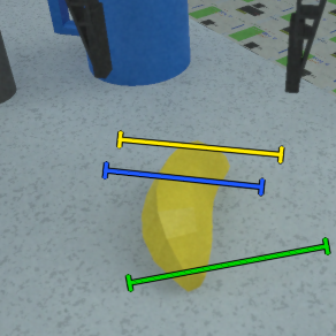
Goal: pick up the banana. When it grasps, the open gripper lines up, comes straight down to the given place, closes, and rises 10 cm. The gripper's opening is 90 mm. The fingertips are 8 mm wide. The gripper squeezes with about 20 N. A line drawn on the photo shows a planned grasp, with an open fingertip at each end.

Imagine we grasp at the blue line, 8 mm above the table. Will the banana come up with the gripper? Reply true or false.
true
